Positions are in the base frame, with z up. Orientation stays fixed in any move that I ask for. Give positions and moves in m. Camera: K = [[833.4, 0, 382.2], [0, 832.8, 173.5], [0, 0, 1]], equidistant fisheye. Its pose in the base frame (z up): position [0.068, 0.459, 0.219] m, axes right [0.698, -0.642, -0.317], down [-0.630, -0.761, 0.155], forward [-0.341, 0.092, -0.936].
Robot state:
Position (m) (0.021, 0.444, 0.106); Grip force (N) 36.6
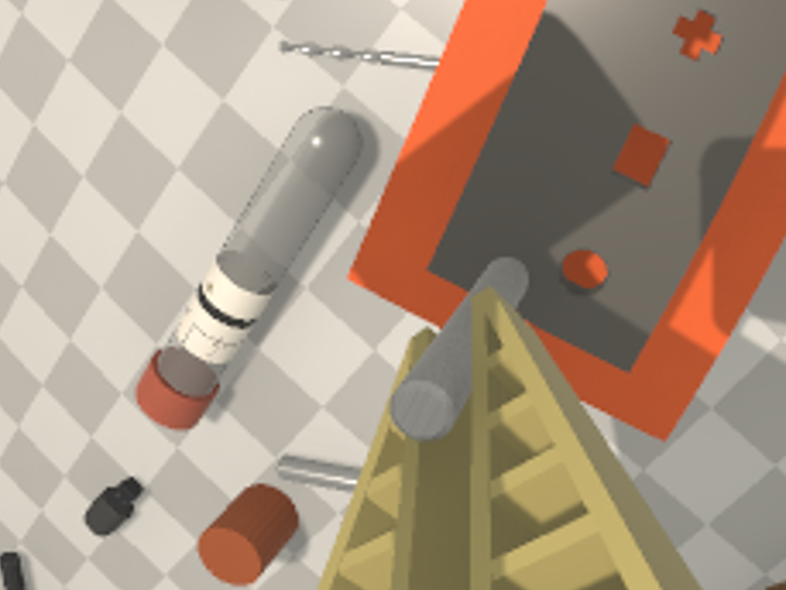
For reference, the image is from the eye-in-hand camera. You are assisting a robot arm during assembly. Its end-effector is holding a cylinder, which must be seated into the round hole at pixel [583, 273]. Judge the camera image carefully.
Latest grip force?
36.6 N
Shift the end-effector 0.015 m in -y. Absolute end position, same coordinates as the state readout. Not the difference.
(0.021, 0.429, 0.106)
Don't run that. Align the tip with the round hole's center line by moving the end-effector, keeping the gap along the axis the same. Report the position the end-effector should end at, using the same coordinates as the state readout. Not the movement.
(0.032, 0.436, 0.106)
